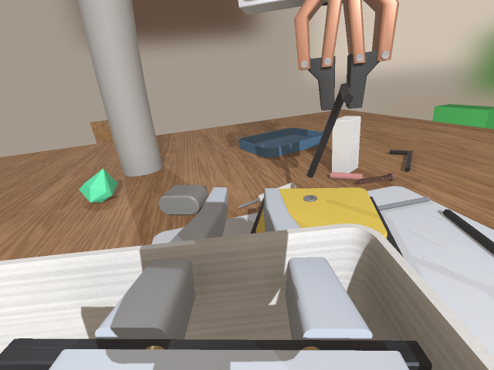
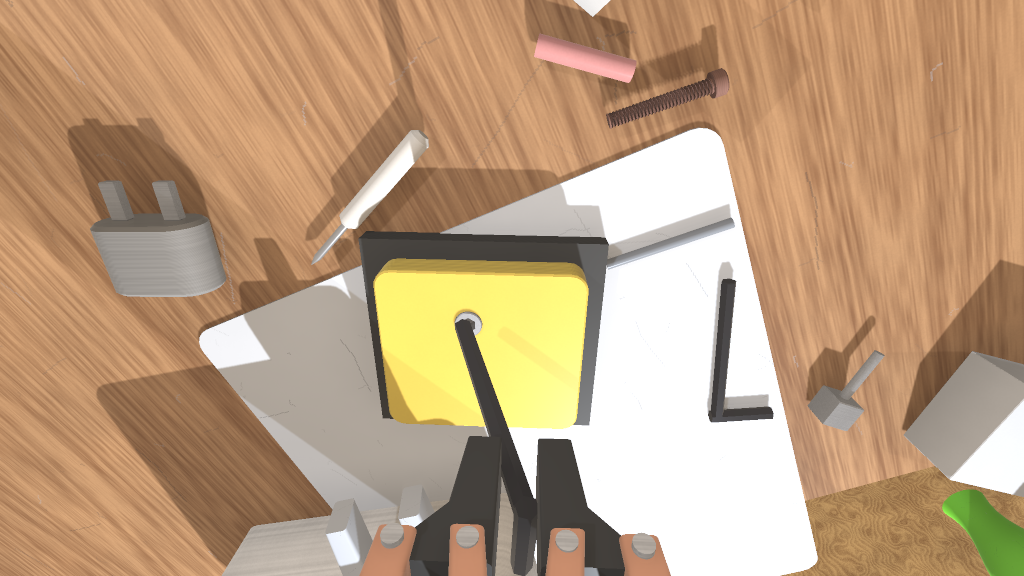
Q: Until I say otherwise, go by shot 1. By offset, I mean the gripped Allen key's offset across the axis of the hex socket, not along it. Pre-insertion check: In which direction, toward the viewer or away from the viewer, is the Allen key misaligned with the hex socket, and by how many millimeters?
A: Away from the viewer, 9.3 mm
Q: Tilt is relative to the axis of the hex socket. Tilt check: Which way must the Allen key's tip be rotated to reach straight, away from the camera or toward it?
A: The tip must be rotated 11° toward the camera.
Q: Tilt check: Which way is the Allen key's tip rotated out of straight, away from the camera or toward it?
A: The tip is rotated 11° away from the camera.
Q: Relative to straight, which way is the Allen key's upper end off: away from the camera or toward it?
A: Its upper end is off toward the camera.
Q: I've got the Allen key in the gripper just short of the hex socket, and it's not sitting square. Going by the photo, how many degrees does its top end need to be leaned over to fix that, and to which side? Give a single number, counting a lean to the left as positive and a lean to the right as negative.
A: 19°
